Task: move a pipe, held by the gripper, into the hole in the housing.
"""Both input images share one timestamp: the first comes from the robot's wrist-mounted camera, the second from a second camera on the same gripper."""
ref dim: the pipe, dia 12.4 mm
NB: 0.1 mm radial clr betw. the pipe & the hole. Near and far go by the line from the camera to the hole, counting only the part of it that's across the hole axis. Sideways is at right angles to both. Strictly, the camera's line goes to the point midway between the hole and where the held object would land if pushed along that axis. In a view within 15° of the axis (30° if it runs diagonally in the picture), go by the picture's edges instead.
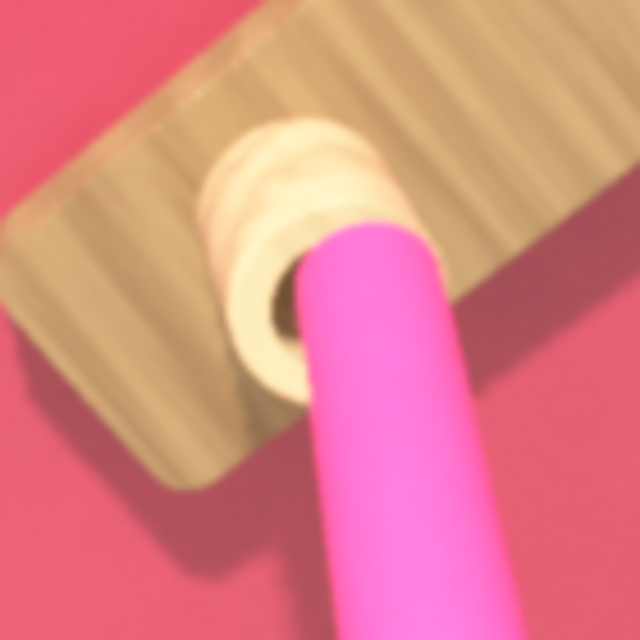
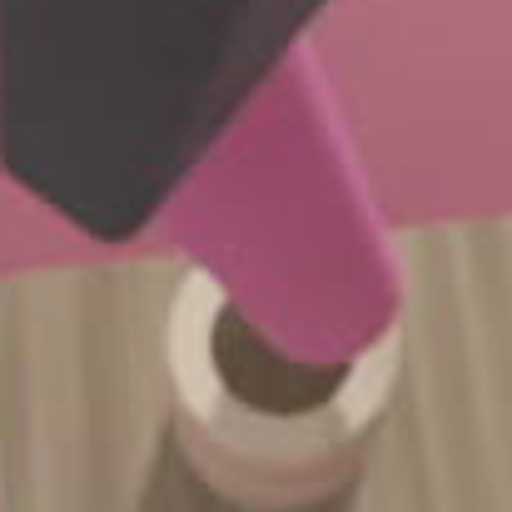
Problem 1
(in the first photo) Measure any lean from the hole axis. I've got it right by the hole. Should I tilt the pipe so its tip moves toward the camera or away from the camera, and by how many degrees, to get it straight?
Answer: Tip away from the camera, 5.7°

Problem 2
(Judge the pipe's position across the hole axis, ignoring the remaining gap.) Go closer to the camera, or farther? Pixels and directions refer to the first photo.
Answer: Farther.

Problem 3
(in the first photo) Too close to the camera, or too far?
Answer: Too close.
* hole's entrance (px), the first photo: (339, 306)
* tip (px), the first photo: (368, 286)
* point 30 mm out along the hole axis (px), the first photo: (396, 425)
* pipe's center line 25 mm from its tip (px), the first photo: (394, 428)
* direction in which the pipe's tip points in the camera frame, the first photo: [0.13, -0.56, 0.82]
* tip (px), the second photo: (324, 290)
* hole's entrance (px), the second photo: (282, 343)
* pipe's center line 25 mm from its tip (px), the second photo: (290, 236)
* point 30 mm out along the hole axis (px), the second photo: (293, 253)
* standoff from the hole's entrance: 7.3 mm
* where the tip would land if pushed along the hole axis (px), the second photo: (321, 310)
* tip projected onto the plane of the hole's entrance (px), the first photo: (355, 261)

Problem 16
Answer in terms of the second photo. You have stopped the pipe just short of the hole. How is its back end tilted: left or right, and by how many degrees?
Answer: Left, 8.1°

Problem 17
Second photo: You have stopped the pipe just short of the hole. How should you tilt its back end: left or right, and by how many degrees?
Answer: Right, 8.1°
